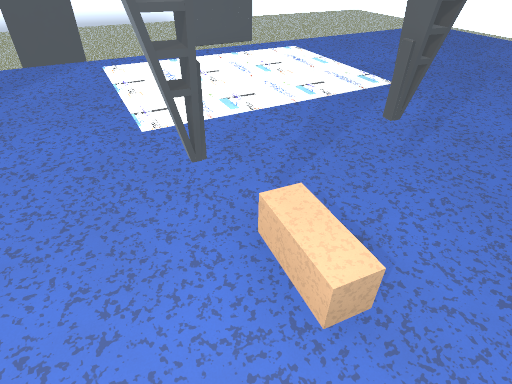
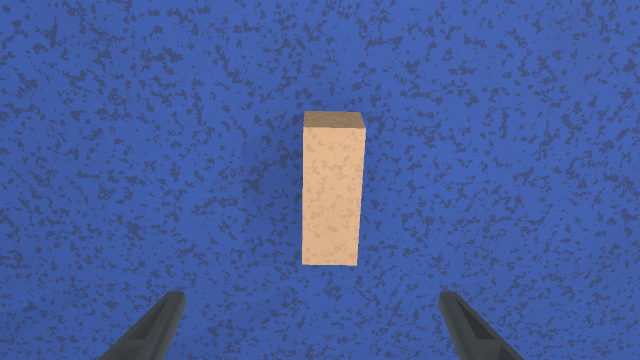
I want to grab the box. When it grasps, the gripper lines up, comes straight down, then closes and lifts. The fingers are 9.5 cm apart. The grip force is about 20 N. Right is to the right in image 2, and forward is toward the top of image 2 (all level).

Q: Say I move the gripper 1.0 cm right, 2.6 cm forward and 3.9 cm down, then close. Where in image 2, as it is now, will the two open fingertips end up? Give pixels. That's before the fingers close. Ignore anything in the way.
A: (226, 190) and (445, 191)

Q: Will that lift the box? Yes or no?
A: Yes

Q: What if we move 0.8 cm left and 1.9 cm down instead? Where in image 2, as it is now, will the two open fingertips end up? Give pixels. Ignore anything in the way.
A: (177, 268) and (406, 268)

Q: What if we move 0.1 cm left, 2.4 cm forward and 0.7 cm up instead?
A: (167, 252) and (447, 253)
